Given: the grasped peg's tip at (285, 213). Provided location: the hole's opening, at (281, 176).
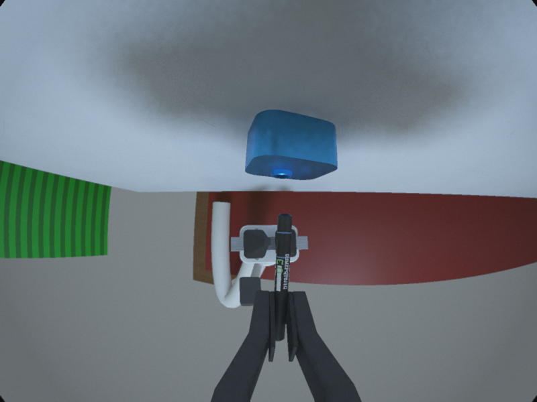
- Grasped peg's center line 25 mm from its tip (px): (282, 260)
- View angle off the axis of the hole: 77°
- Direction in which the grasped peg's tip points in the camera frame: [0.05, -0.99, 0.11]
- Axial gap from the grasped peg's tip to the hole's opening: 19.4 mm
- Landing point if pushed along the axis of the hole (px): (286, 178)
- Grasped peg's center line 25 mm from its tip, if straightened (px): (282, 260)
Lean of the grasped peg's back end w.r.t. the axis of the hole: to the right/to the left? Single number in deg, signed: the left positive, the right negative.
0
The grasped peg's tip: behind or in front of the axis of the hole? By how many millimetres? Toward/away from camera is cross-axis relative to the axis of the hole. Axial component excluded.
Can't tell exactly from this view: somewhere between 1.0 mm behind and 11.0 mm behind. A closer look or another angle would help.
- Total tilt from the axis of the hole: 0°
